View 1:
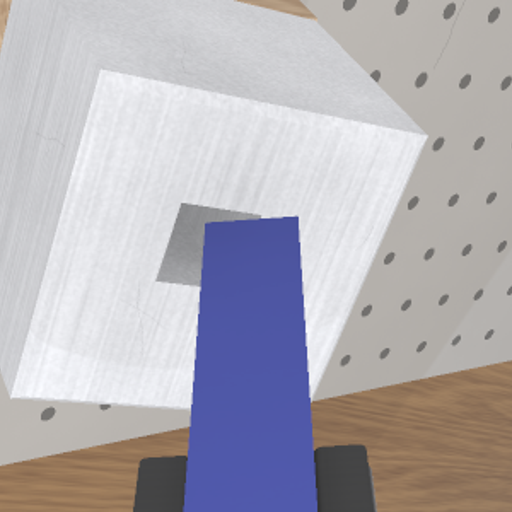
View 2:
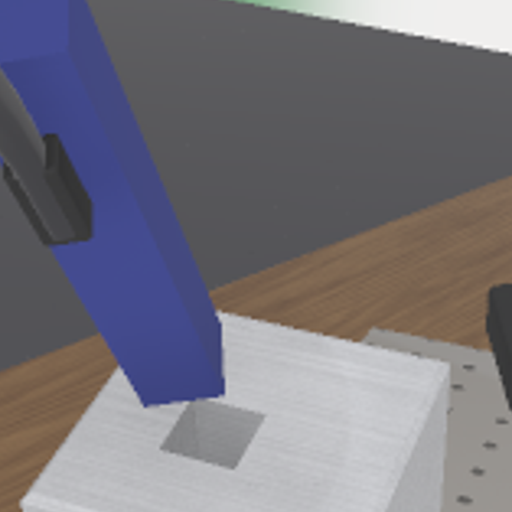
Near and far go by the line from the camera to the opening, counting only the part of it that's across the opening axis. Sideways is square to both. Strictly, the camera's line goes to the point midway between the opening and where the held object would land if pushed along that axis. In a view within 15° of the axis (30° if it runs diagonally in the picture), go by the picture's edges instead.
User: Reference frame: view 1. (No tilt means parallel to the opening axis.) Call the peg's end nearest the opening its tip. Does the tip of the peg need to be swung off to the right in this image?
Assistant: No.
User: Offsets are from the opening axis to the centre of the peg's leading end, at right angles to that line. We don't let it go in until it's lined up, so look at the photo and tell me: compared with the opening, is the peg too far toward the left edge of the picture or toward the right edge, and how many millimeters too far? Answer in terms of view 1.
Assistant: Toward the right edge, 5.3 mm
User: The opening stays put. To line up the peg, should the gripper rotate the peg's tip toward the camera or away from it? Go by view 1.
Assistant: Rotate the tip 16° toward the camera.
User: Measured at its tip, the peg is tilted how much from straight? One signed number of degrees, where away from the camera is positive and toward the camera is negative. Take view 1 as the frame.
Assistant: +16°
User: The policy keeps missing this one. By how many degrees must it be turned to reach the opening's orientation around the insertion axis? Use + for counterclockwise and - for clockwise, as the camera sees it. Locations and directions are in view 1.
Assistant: -24°
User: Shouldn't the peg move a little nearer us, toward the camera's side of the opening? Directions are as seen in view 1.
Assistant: No
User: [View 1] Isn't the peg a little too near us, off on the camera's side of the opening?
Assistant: Yes
